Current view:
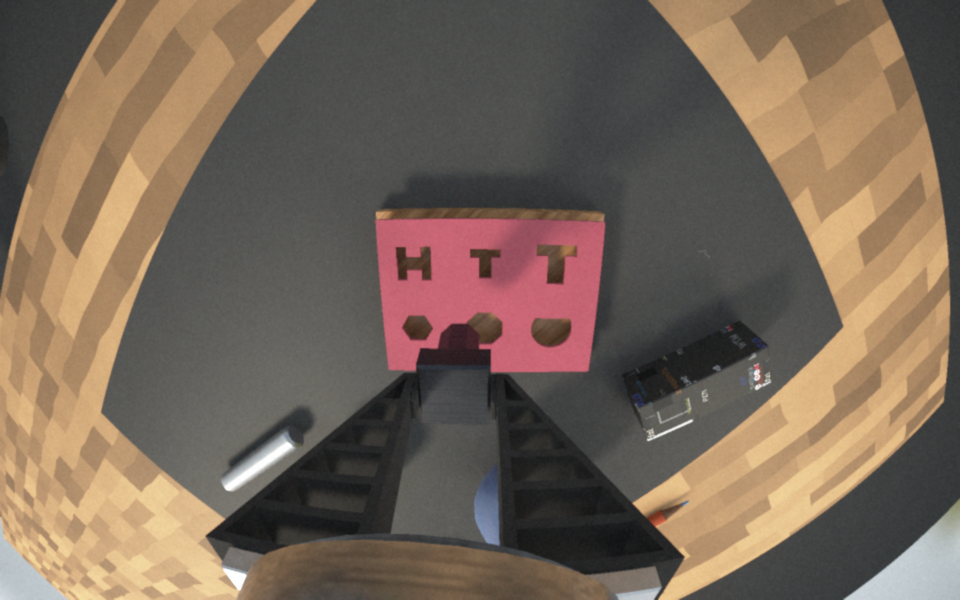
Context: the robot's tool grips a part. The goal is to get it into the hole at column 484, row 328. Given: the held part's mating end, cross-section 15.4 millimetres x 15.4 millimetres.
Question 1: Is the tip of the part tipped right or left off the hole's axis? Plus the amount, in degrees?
0°
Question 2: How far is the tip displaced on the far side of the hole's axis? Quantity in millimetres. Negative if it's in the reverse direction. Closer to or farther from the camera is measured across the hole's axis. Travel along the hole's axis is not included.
-4.1
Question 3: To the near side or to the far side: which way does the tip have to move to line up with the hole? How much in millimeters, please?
4.1 mm to the far side
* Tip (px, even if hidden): (460, 340)
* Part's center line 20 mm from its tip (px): (457, 365)
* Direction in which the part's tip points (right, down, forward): [0.01, -0.39, 0.92]
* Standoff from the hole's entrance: 20.0 mm
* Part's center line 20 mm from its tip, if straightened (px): (457, 365)
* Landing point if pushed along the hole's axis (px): (462, 319)
